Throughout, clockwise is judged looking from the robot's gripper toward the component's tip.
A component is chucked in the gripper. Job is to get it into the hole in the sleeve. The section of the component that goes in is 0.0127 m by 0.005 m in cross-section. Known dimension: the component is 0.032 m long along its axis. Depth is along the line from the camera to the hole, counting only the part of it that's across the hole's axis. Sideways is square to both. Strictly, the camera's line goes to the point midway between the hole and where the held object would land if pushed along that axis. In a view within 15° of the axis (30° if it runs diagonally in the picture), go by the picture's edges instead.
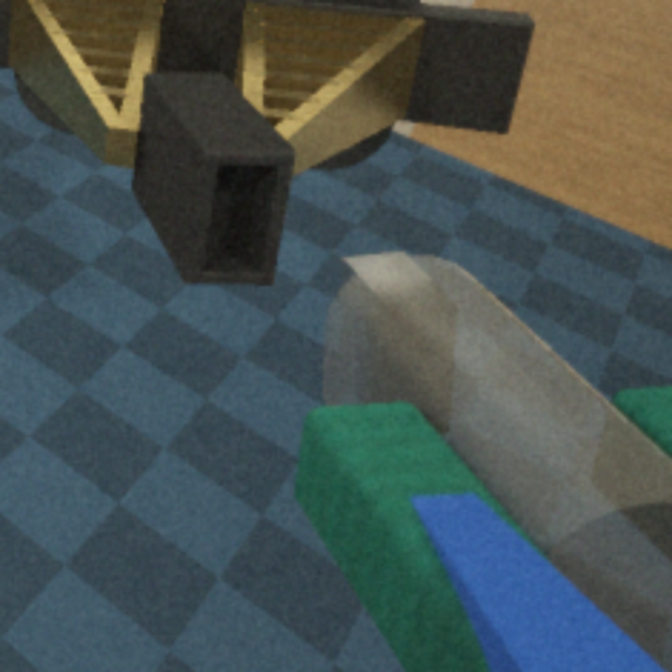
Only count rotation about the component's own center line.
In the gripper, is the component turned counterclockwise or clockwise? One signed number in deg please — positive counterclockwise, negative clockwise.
+6
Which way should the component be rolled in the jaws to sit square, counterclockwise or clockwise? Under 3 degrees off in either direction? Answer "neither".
Clockwise
